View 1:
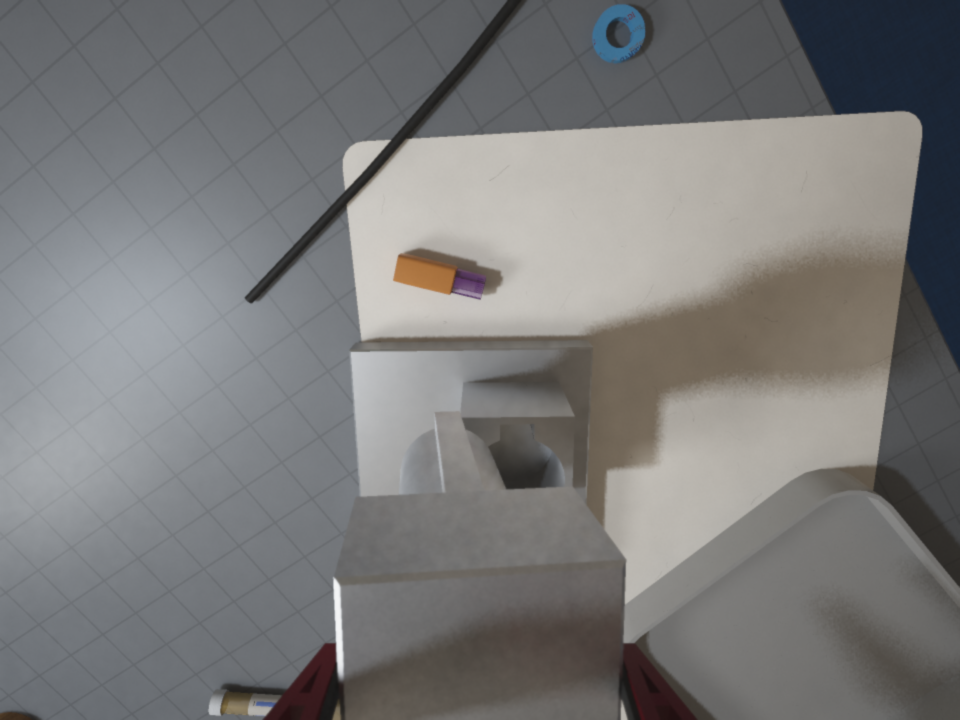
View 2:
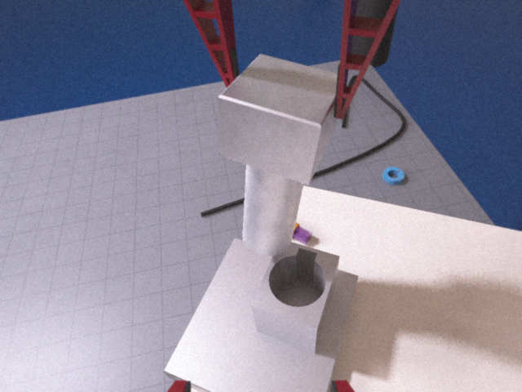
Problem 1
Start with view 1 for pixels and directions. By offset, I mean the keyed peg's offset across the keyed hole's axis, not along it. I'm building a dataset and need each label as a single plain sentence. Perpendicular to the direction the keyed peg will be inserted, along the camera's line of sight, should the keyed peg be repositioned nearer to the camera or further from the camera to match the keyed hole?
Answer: It should be repositioned further from the camera.
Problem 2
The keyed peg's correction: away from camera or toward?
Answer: Away from the camera.
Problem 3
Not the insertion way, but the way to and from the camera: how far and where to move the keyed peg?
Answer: 15.8 mm farther from the camera
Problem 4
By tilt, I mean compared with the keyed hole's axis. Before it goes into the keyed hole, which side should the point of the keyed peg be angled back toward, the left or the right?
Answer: It should be angled back toward the right.
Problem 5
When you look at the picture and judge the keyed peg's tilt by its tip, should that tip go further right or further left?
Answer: The tip should go further right.
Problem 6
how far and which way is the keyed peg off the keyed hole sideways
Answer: 28.3 mm left
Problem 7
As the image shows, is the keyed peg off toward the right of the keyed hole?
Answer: No
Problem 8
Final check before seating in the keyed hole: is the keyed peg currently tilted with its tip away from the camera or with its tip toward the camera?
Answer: It is tilted with its tip 6° away from the camera.
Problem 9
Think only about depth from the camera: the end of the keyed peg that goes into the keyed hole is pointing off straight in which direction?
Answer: Away from the camera
